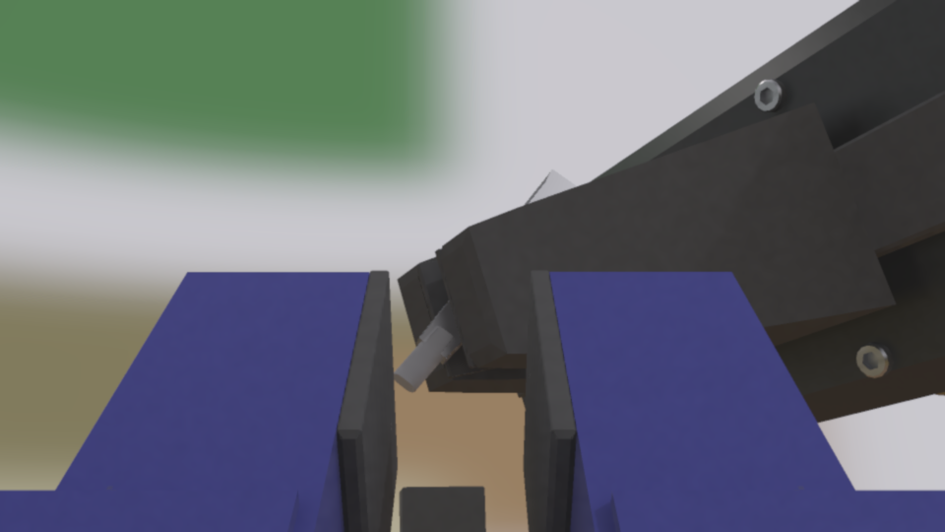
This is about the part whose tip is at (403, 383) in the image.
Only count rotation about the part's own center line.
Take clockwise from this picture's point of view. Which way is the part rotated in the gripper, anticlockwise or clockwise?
anticlockwise
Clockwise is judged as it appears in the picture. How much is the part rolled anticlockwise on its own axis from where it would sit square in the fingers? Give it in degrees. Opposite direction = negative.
19
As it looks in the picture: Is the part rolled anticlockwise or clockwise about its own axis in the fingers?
anticlockwise
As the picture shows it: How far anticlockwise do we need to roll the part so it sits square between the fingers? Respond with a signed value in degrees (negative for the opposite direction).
-19
